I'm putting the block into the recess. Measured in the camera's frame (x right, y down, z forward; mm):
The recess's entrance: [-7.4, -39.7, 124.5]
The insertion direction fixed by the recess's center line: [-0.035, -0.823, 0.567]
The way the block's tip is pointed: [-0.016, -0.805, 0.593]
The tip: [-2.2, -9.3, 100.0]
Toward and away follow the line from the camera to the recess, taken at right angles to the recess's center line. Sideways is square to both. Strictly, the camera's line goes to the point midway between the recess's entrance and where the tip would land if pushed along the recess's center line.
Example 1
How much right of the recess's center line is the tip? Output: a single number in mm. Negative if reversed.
+3.7
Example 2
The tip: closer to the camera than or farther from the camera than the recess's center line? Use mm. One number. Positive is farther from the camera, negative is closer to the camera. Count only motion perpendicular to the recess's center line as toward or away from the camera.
-3.0
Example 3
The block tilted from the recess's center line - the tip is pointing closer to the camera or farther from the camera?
Farther
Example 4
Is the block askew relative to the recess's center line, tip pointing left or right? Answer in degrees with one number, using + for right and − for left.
+1.1
